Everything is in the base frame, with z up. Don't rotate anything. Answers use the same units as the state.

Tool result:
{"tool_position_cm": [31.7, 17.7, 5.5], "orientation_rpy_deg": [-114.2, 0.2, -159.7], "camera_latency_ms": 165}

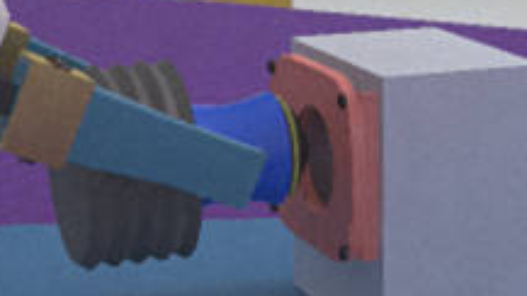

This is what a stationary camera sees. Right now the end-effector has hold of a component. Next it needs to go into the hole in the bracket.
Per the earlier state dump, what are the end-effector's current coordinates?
[31.7, 17.7, 5.5]
